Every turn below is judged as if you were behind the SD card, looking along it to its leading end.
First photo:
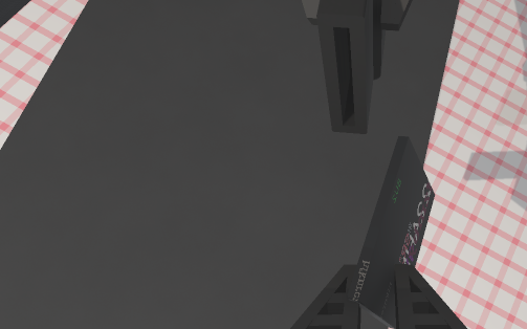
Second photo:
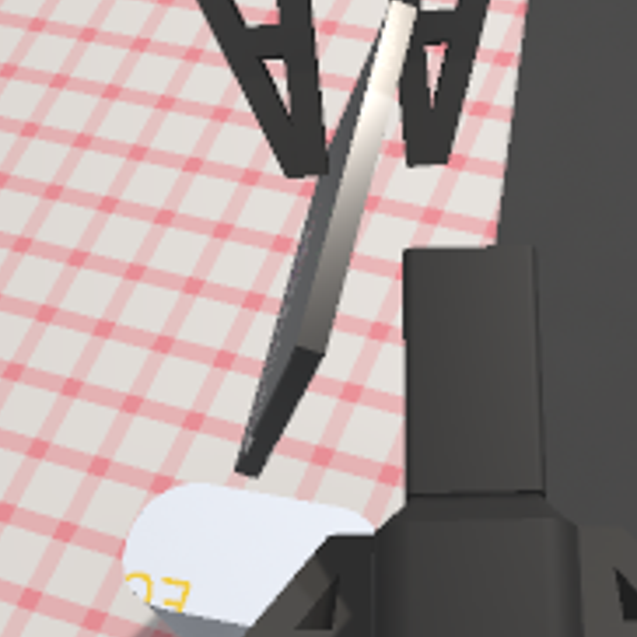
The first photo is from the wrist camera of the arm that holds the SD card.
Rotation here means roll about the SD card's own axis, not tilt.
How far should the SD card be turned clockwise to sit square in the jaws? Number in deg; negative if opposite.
+19

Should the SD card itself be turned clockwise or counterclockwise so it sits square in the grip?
clockwise

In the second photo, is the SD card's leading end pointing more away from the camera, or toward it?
toward
